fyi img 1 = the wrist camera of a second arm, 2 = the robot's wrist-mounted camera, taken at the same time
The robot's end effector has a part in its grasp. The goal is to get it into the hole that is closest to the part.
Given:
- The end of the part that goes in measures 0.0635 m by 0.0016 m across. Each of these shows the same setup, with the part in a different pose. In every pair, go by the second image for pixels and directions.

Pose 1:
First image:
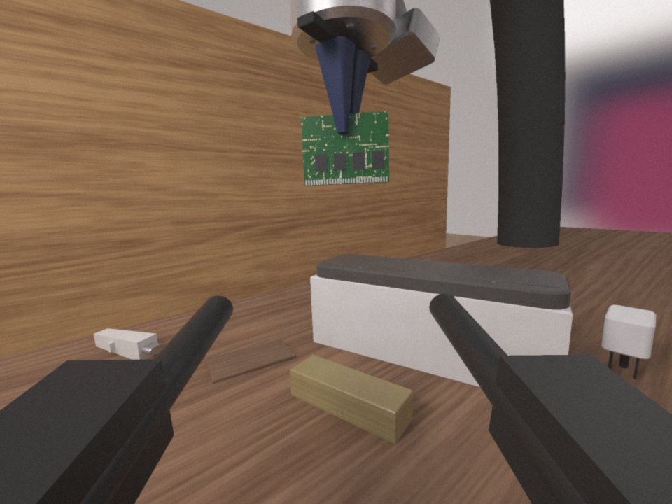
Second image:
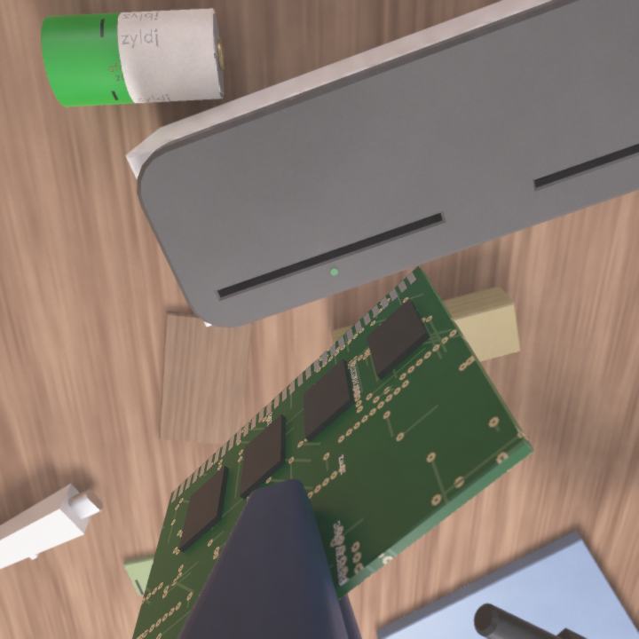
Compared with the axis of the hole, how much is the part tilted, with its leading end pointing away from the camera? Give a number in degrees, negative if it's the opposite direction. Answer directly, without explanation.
1

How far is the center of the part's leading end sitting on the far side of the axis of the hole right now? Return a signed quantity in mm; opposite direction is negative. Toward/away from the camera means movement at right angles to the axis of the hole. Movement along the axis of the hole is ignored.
1.7

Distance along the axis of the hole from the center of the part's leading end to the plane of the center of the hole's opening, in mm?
62.1 mm

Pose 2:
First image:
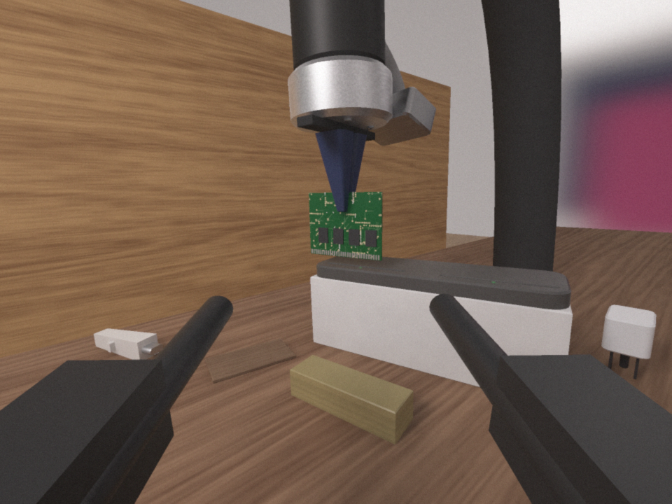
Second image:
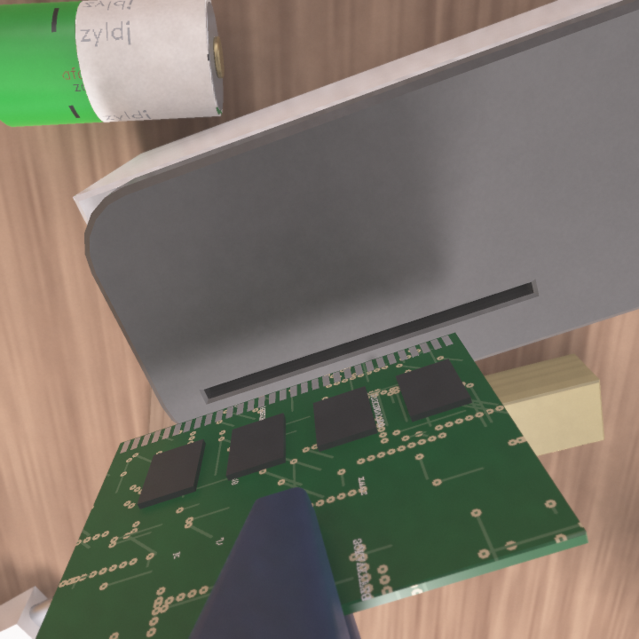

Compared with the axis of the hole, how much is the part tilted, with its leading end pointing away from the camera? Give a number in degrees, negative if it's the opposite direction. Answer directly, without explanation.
1

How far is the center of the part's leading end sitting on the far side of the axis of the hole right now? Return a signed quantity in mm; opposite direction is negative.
4.3

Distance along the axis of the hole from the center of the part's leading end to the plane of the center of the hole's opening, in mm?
6.5 mm

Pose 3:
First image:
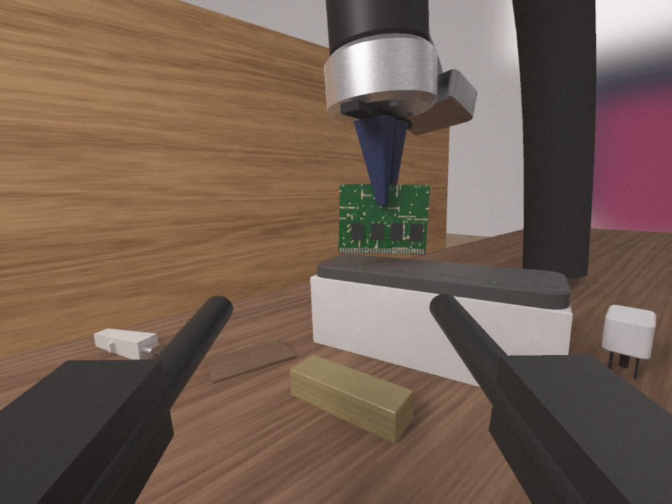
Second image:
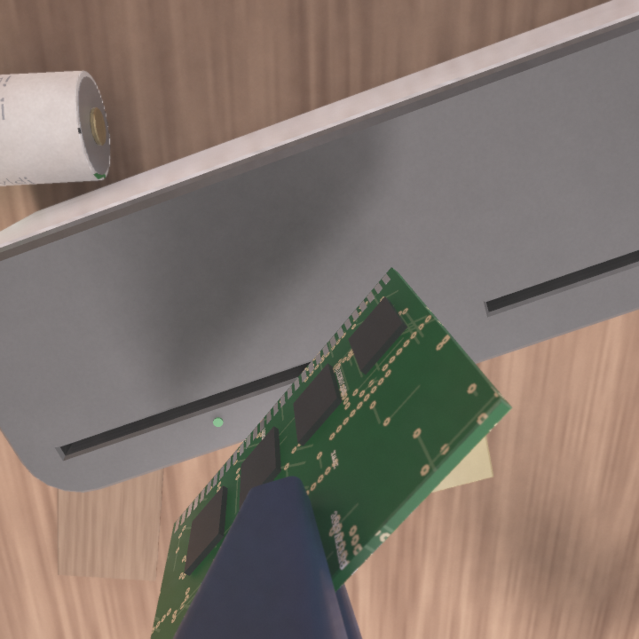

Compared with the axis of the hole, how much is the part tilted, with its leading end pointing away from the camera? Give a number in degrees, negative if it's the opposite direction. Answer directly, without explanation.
2

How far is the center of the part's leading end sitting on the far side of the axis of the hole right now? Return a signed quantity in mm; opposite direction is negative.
-7.3

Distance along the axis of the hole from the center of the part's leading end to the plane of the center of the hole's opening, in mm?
11.1 mm

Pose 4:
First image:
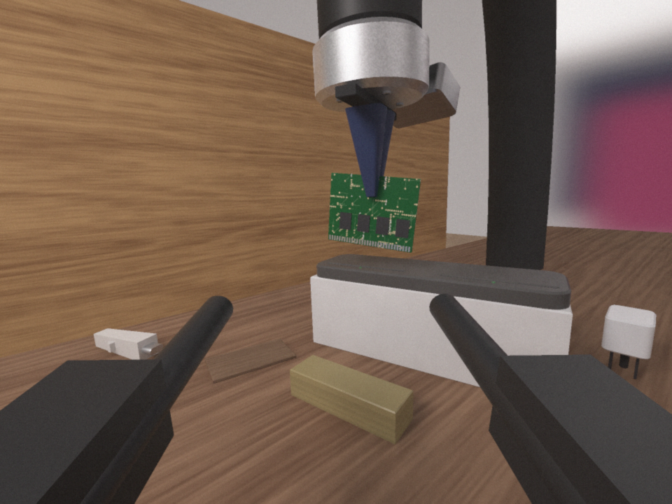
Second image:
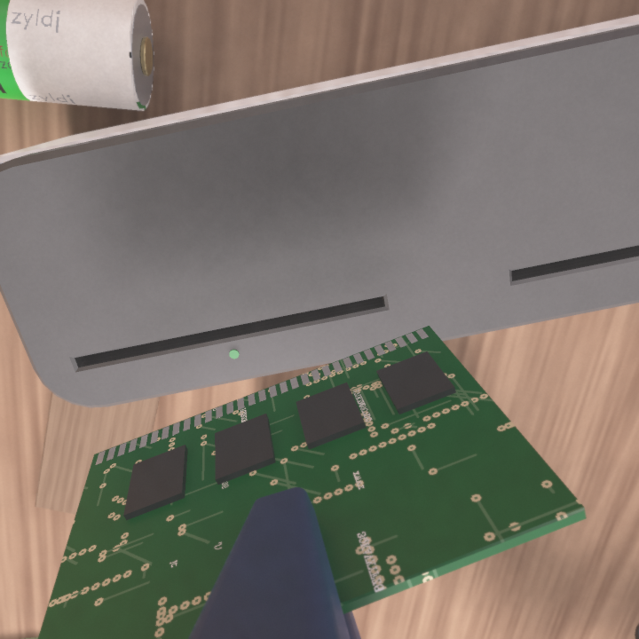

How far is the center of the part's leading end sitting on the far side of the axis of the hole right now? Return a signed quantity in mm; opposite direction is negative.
2.4

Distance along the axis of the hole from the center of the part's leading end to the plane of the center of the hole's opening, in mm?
17.5 mm

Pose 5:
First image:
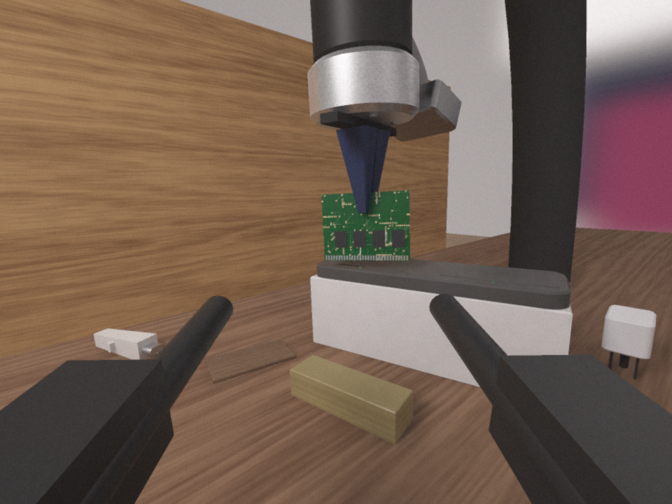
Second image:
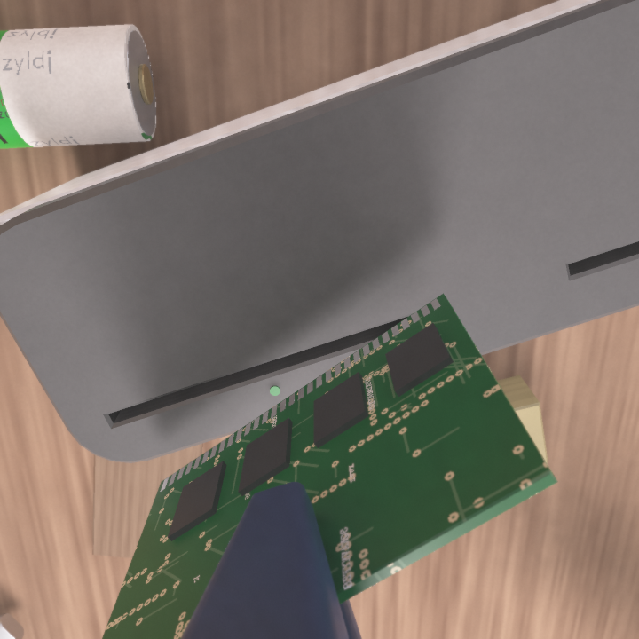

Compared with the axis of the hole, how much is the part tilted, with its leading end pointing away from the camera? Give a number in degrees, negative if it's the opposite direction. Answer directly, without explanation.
0

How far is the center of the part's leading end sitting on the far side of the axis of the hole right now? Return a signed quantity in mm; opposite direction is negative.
1.9

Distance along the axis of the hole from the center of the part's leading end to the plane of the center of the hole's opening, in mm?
6.0 mm
